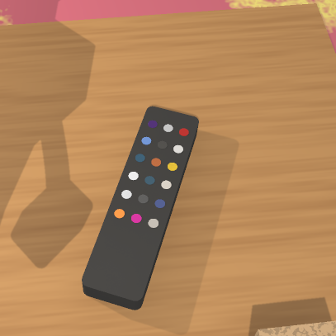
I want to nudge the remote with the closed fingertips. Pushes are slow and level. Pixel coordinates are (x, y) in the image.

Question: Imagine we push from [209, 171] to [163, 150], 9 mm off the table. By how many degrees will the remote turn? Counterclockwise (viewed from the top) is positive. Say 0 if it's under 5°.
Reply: 16

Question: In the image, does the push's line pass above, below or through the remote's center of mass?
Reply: Above it

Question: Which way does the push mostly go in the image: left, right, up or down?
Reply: left
